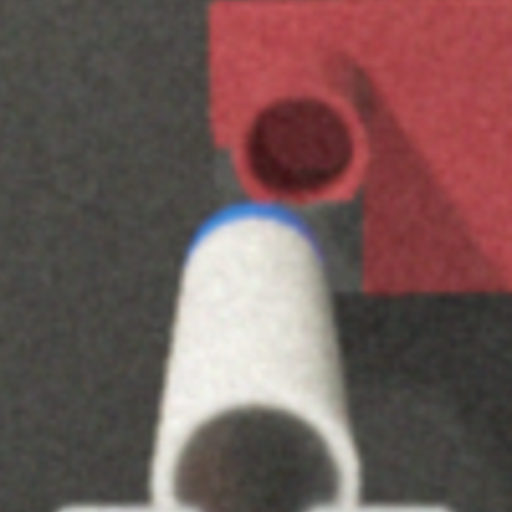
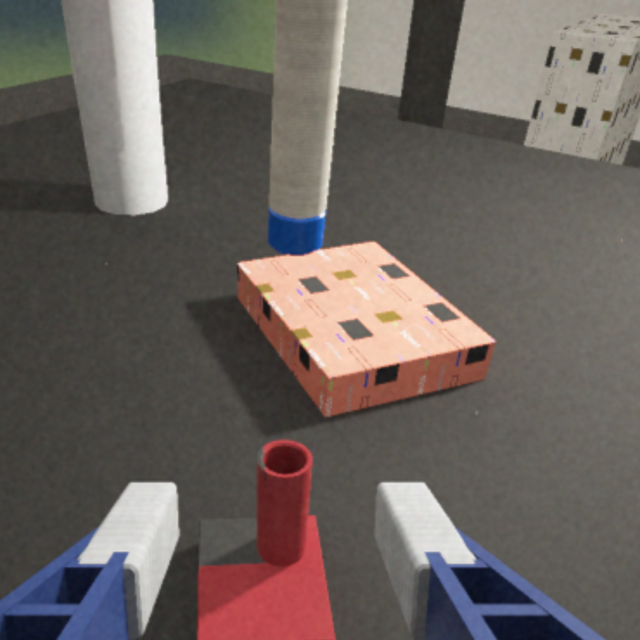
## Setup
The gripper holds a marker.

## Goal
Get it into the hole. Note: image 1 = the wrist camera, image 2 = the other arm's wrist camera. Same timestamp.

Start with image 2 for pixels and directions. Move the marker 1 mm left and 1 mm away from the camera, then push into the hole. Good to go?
Not yet. That move goes the wrong way. Swing the marker's rear end 4° away from the camera, pivoting on its leading end. Shift the marker 1 mm left and 1 mm towards the camera. Then push it straight in.
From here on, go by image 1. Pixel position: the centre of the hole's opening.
x=300, y=152
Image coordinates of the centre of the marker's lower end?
x=255, y=270
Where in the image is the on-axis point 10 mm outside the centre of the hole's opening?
x=297, y=165
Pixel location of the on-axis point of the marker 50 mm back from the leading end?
x=255, y=389
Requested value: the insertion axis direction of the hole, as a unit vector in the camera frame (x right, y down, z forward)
[0.07, -0.32, 0.94]
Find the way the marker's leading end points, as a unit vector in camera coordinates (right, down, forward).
[0.00, -0.30, 0.95]
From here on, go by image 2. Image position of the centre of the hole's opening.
x=284, y=458
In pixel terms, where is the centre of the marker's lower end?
x=294, y=244
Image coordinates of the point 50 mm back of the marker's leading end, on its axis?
x=309, y=31
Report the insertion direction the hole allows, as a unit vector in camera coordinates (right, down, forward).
[-0.02, 0.74, 0.68]
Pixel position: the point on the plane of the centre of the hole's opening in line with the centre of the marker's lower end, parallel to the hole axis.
x=286, y=456
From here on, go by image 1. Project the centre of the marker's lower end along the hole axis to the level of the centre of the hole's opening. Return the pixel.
x=294, y=147
